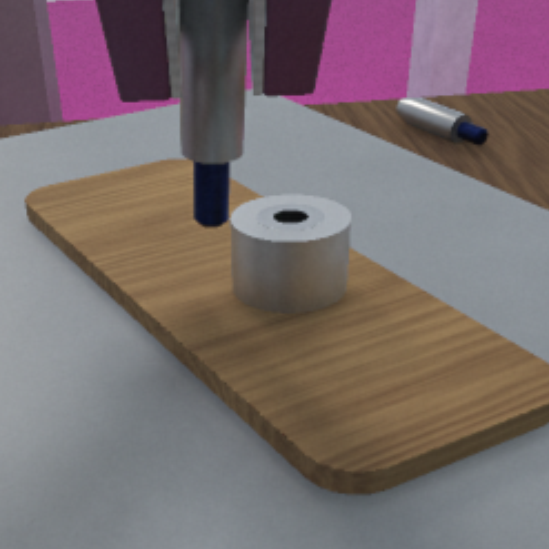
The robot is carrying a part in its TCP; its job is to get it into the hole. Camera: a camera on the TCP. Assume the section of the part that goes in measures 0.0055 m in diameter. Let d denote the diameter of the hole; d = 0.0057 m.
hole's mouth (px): x=290, y=216
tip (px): x=211, y=222
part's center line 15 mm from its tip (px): x=212, y=123
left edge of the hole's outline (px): x=272, y=217
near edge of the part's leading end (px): x=210, y=228
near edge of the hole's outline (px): x=291, y=223
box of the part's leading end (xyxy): [199, 217, 223, 228]
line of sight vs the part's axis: 66 degrees
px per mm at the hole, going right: 6.2
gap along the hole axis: 1.3 mm
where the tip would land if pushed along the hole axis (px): x=211, y=230
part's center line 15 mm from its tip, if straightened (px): x=207, y=122
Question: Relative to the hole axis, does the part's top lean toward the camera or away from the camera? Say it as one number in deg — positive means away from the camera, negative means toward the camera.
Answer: -2
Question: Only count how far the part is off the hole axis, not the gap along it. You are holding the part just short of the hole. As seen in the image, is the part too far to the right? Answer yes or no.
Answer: No
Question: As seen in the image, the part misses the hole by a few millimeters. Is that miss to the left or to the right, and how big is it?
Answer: To the left, 12.6 mm
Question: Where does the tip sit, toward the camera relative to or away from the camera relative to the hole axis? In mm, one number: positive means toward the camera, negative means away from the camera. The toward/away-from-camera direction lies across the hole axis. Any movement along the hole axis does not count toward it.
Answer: +5.0
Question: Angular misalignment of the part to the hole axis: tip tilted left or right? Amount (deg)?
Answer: 3 degrees left
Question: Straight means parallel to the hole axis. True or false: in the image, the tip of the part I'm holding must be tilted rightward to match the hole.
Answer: True
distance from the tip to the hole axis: 13.6 mm
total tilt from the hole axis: 4 degrees
